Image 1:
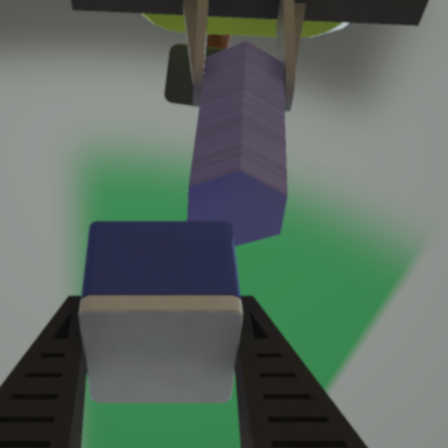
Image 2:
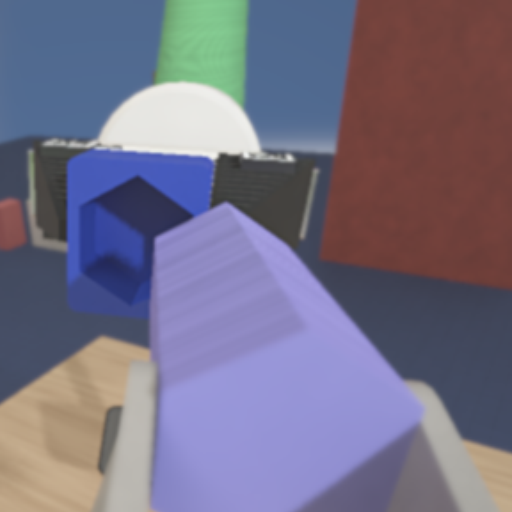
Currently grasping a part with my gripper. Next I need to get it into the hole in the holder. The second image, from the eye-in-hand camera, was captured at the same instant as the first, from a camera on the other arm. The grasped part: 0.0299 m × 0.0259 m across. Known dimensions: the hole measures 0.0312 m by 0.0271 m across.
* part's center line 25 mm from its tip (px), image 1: (238, 150)
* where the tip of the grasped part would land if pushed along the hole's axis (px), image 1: (242, 271)
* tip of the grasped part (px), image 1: (235, 211)
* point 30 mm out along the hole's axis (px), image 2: (110, 282)
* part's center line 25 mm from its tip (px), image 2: (231, 324)
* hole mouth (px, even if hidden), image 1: (160, 272)
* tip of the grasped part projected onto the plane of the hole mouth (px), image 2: (218, 252)
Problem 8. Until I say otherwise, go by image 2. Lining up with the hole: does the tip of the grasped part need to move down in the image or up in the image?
up
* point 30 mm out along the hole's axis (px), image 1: (160, 186)
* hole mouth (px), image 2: (134, 244)
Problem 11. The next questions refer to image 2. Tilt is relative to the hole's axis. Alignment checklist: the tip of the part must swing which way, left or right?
right
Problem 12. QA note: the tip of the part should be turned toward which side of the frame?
Right
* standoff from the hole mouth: 20.4 mm
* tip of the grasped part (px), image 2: (216, 278)
